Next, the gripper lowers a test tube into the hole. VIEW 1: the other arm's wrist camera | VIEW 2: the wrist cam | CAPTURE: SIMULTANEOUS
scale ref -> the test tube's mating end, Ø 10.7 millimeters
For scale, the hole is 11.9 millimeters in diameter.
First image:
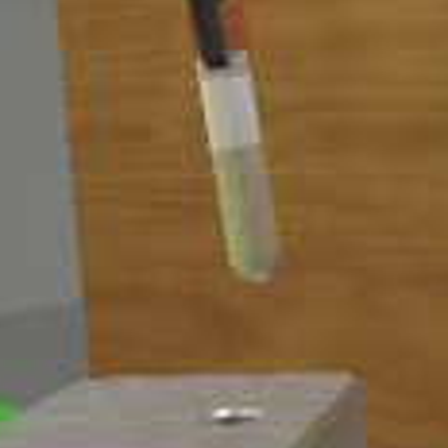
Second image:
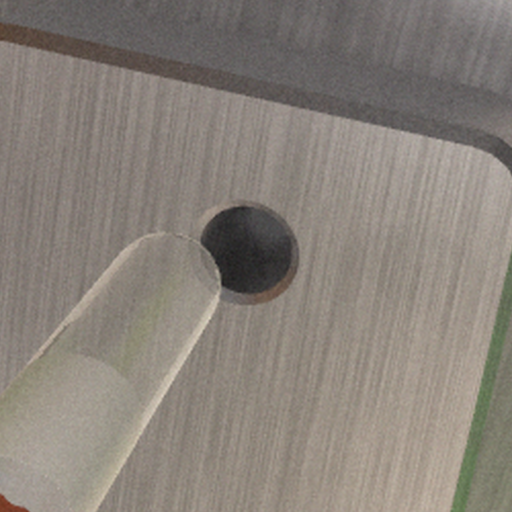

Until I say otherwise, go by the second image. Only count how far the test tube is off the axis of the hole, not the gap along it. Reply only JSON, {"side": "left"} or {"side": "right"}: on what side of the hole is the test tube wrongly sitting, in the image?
{"side": "right"}
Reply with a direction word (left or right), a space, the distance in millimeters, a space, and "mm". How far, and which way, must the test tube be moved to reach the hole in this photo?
left 1.6 mm
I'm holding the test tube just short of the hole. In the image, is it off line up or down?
up
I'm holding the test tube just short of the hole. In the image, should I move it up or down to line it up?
down
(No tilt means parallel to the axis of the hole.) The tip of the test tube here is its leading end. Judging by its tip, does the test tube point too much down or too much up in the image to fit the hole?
up
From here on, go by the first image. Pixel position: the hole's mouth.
(229,416)
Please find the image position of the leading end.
(259,279)
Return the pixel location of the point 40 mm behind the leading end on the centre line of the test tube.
(227,95)
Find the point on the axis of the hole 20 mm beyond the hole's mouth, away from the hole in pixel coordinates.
(222,326)
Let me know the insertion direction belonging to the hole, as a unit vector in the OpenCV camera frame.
[0.07, 0.99, 0.10]
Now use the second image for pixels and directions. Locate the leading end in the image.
(180,264)
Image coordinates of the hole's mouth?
(243,253)
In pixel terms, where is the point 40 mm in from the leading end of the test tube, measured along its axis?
(20,490)
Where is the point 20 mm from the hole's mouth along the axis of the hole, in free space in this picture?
(199,309)
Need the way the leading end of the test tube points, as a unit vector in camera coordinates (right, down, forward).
[0.01, -0.36, 0.93]
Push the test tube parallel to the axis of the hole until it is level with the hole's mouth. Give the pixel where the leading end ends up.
(251,187)
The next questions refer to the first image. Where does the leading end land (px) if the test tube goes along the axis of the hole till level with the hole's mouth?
(269,415)
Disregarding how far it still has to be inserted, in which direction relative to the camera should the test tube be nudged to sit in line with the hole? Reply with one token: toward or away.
away
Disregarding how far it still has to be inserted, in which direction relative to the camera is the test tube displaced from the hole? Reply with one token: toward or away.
toward
